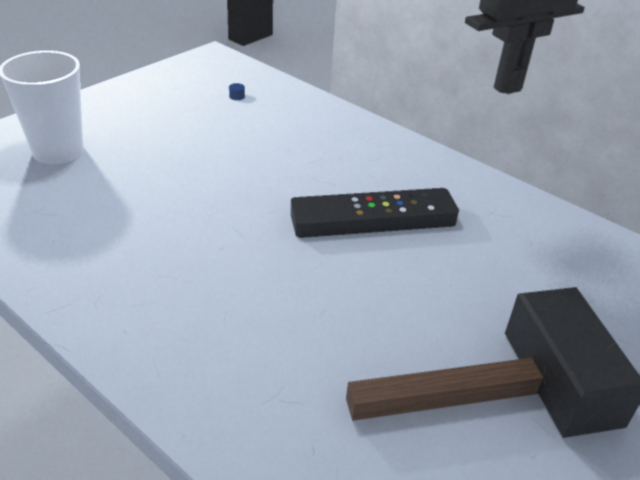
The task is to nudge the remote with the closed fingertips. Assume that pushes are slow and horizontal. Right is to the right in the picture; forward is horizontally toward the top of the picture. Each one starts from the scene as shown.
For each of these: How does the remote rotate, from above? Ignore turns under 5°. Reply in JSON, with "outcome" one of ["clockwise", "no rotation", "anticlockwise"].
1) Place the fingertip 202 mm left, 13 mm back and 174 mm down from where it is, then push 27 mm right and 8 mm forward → {"outcome": "no rotation"}
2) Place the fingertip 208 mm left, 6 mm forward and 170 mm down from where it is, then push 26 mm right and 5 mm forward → {"outcome": "no rotation"}
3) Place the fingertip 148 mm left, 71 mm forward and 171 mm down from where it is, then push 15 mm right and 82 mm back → {"outcome": "anticlockwise"}
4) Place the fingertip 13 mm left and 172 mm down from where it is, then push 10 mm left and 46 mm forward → {"outcome": "anticlockwise"}
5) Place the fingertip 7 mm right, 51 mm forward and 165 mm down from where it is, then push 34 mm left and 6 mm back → {"outcome": "no rotation"}
